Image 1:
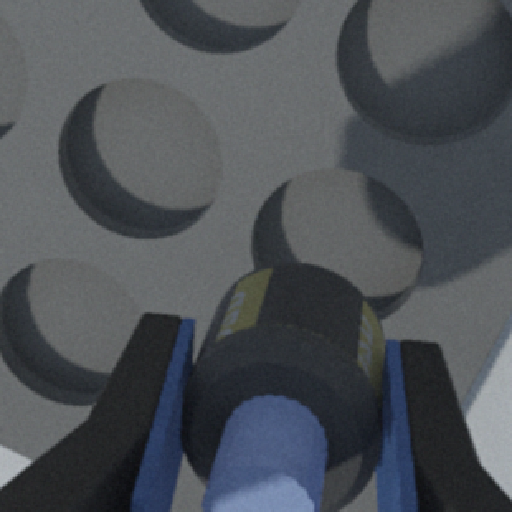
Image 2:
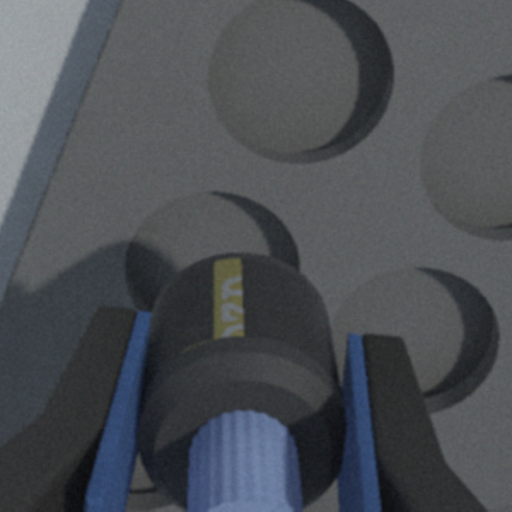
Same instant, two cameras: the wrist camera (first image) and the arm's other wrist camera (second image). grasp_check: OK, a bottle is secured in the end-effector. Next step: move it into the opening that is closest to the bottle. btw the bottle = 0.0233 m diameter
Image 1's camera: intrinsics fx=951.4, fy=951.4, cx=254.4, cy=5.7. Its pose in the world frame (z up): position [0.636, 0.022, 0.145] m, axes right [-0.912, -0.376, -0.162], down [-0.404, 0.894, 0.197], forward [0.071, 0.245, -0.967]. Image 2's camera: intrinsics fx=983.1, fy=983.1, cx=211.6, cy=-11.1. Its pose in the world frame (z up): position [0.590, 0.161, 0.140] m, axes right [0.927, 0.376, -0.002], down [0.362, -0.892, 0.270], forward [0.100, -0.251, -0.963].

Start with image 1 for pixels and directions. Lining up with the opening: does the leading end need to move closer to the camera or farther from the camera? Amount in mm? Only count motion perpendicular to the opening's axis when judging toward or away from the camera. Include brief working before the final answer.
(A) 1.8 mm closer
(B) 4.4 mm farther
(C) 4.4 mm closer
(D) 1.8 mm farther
Image 1: leading end at (298, 335), opening at (336, 250)
Image 2: leading end at (239, 321), opening at (212, 271)
Let g be the gap along the axis, d the offset away from image 1's camera, and s the offset to the right in image 1
s ≈ -2.8 mm
In image 1 it looks 12.0 mm out along the axis: 0.44 g + 0.9 d + 0.02 s = 12.0
In image 2 it looks 6.3 mm out along the axis: 0.52 g - 0.84 d - 0.14 s = 6.3
Solving: g = 18.4 mm, d = 4.4 mm
Final answer: C
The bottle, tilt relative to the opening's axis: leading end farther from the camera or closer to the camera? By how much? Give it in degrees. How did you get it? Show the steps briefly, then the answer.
Leading end at (298, 335)
30 mm back along its center line: (266, 482)
If it were straight, that would be at (265, 488)
The difference has a component of 6.4 px closer to the camera
At about 8.27 px/mm, that's 6.4 / 8.27 = 0.8 mm
Its back end leans asin(0.8 / 30) = 2° that way, so its leading end points farther from the camera
Final answer: farther, 2 deg
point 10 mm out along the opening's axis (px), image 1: (330, 281)
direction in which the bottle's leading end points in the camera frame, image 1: [0.16, -0.17, 0.97]
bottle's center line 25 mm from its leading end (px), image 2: (243, 466)
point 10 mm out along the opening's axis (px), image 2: (212, 310)
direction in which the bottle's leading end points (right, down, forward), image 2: [0.01, -0.29, 0.96]
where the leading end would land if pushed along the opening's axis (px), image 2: (236, 248)
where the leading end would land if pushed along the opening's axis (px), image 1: (312, 272)
